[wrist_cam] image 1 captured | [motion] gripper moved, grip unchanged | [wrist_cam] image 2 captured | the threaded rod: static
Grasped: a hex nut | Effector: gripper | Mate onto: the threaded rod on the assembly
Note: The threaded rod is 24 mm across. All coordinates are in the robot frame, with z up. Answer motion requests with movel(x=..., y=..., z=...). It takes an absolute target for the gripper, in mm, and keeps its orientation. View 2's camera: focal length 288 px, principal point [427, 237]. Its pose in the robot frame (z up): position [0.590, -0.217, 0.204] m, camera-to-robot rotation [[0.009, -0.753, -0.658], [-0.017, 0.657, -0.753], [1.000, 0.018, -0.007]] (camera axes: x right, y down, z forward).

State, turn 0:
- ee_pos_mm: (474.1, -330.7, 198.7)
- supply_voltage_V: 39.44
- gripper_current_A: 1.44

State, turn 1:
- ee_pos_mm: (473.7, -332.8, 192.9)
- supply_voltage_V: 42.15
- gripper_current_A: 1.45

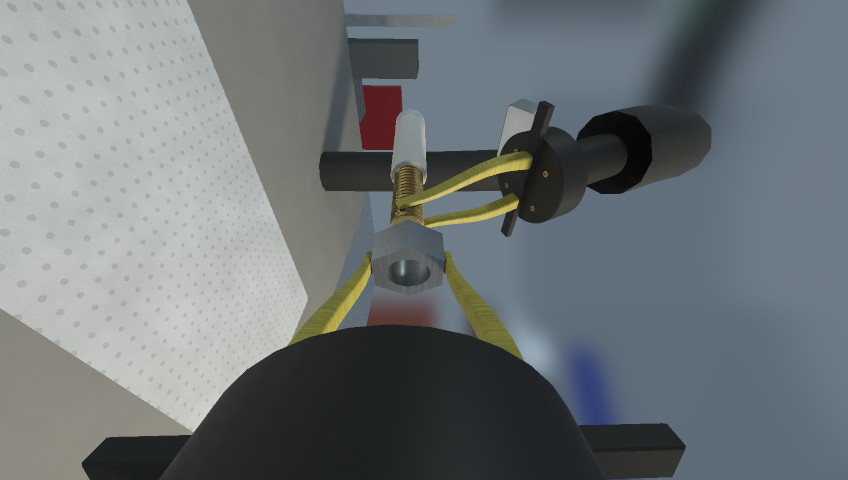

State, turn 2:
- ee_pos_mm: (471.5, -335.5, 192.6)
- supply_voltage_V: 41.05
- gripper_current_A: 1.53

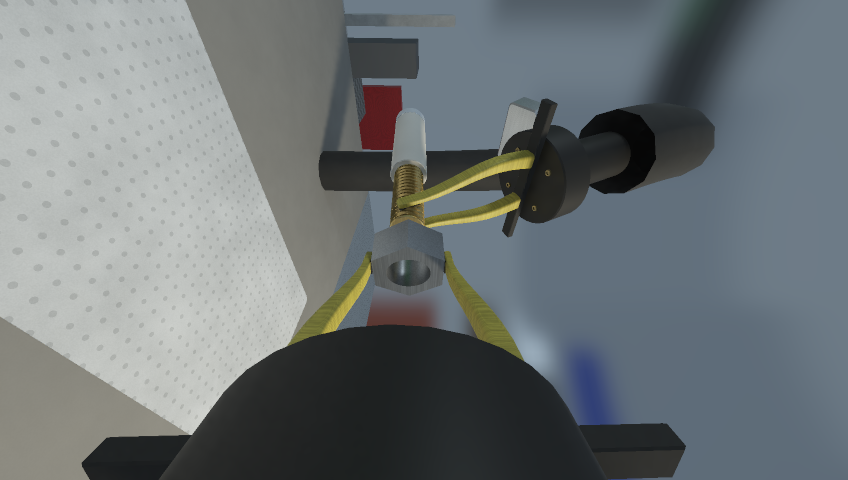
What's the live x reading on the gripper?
471.5 mm
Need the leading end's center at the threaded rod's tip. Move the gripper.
movel(x=466.2, y=-357.8, z=189.7)
